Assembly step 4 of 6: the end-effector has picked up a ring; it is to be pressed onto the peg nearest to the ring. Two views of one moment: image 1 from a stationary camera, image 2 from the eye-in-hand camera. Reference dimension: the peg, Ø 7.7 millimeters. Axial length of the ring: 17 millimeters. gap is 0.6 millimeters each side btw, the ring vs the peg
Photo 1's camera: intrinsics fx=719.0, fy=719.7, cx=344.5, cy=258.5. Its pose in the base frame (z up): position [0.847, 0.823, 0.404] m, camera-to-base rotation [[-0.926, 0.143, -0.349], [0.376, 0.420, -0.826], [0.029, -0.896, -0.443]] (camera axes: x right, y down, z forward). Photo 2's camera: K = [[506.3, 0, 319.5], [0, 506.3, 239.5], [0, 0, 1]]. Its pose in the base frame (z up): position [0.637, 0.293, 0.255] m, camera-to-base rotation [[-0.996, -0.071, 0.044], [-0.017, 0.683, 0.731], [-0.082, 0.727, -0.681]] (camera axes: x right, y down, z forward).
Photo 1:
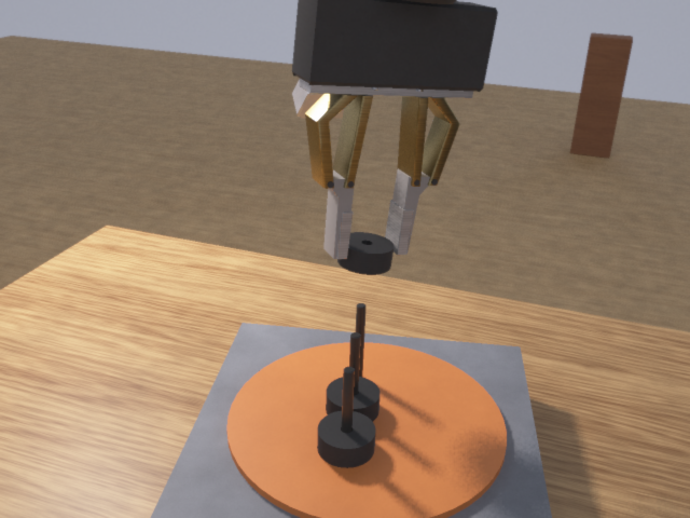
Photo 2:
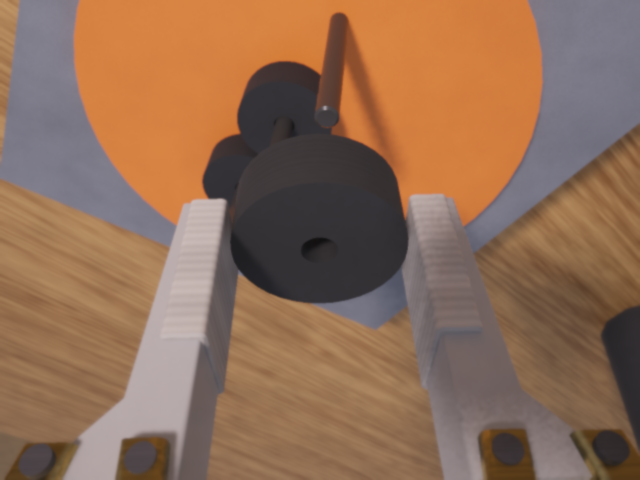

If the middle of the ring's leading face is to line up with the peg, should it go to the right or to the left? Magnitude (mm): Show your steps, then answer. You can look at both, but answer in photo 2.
Leading end at (318, 200), peg at (326, 118)
Gap along the axis ≈ 36.3 mm
Pushed straight on, it lands at (328, 120)
Its miss has a component of 2.0 px to the right
Scale that way ≈ 3.3 px/mm
Offset = 2.0 / 3.3 = 0.6 mm
=> left, 0.6 mm

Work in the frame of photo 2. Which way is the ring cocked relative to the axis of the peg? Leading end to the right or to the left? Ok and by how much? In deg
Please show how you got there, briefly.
Leading end at (318, 200)
10 mm back along its center line: (319, 228)
If it were straight, that would be at (315, 228)
The difference has a component of 4.1 px to the right
At about 4.15 px/mm, that's 4.1 / 4.15 = 1.0 mm
Its tail end leans asin(1.0 / 10) = 6° that way, so its leading end points to the left
=> left, 6 degrees

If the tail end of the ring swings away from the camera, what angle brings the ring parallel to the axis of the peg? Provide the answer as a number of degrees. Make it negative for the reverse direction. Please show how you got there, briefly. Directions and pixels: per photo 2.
If it were straight, the ring would be seen about 43° from end-on
It's seen about 42° from end-on
Its tail end leans 43 - 42 = 1° nearer to the camera, so its leading end points further from the camera
=> 1

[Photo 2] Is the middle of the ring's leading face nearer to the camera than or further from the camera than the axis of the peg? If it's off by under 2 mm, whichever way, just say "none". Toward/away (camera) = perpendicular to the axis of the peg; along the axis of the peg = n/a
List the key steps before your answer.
Photo 2: leading end at (318, 200), peg at (326, 118)
Photo 1: leading end at (364, 263), peg at (361, 304)
Let g be the gap along the axis, d the offset away from photo 2's camera, and s the offset to the right in photo 2
s ≈ 0.6 mm
In photo 2 it looks 20.4 mm out along the axis: 0.55 g + 0.83 d = 20.4
In photo 1 it looks 31.4 mm out along the axis: 0.87 g - 0.47 d + 0.17 s = 31.4
Solving: g = 36.3 mm, d = 0.5 mm
=> none
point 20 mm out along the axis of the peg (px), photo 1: (362, 282)
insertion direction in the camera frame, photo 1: [-0.03, 0.90, 0.44]
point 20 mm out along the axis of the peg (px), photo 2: (321, 159)
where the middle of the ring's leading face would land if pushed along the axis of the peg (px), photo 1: (362, 305)
